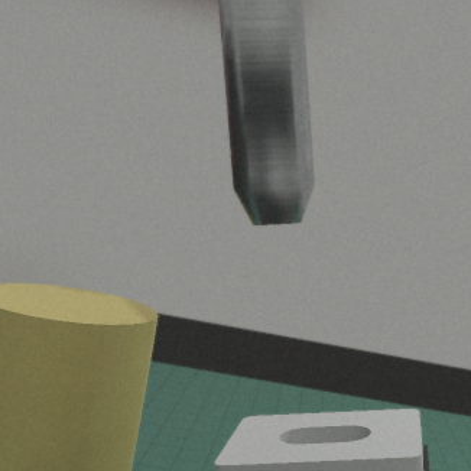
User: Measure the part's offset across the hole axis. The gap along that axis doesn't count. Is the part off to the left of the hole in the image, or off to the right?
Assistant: It's off to the left.

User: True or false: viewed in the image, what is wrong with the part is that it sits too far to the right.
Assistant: False

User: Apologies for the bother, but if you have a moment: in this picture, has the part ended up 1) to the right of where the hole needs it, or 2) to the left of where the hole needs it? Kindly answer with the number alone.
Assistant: 2
